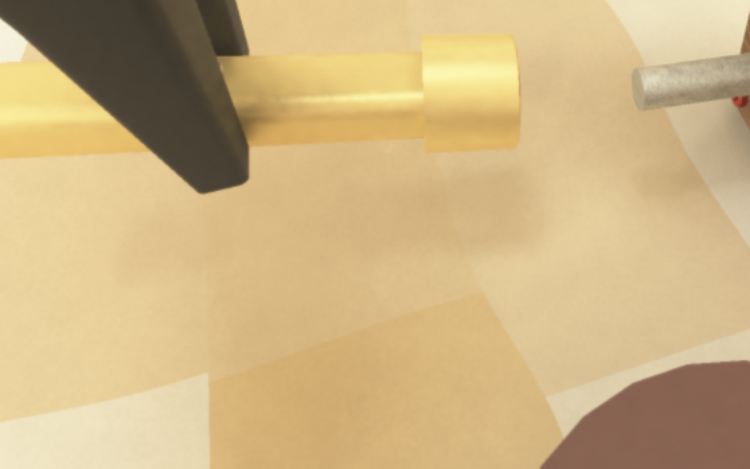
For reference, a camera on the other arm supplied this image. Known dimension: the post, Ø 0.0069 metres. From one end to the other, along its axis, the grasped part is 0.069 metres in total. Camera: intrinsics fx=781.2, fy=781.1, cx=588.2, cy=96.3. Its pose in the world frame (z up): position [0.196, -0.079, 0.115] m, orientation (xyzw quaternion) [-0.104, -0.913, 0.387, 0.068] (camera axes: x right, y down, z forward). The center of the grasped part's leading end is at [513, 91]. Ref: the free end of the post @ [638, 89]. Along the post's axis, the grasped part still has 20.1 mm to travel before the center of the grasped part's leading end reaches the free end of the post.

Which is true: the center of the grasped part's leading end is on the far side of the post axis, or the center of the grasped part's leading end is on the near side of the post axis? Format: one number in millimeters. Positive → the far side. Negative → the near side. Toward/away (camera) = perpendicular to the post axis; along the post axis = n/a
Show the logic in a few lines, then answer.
Leading end at [513, 91], post at [638, 89]
Gap along the axis ≈ 20.1 mm
Pushed straight on, it lands at [639, 73]
Its miss has a component of 4.0 px to the near side
Scale that way ≈ 1.7 px/mm
Offset = 4.0 / 1.7 = 2.4 mm
So: -2.4

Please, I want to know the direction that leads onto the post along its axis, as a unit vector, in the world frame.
[-1.00, 0.00, 0.00]

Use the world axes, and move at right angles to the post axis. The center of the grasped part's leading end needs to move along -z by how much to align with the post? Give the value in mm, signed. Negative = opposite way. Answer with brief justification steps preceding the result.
Move toward the bottom of the picture ≈ 2.5 mm, along [0.00, 0.70, -0.72]
Move to the far side ≈ 2.4 mm, along [0.00, -0.72, -0.70]
z: 2.5 × -0.72 + 2.4 × -0.7 = -3.5 mm
So: 3.5

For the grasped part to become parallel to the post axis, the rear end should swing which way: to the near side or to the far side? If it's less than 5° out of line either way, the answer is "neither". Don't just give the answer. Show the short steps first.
If it were straight, the grasped part would be seen about 84° from end-on
It's seen about 83° from end-on
Its rear end leans 84 - 83 = 1° to the near side, so its leading end points to the far side
So: neither

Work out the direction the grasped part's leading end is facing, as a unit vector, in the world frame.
[-1.00, 0.06, -0.08]

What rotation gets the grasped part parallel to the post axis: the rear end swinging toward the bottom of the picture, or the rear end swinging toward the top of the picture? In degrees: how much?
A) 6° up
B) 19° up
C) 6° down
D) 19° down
C

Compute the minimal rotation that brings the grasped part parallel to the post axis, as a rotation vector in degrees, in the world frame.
[0, 4, 4]

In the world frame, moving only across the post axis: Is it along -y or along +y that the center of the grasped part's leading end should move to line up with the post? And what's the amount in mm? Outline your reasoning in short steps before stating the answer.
Move toward the bottom of the picture ≈ 2.5 mm, along [0.00, 0.70, -0.72]
Move to the far side ≈ 2.4 mm, along [0.00, -0.72, -0.70]
y: 2.5 × 0.7 + 2.4 × -0.72 = 0.0 mm
So: 0.0 mm
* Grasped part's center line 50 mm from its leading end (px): [153, 104]
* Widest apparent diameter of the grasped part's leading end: 115 px
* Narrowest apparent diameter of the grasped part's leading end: 14 px
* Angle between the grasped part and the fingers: 81°
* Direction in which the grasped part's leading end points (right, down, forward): [0.98, -0.04, 0.22]
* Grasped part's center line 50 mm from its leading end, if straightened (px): [158, 140]
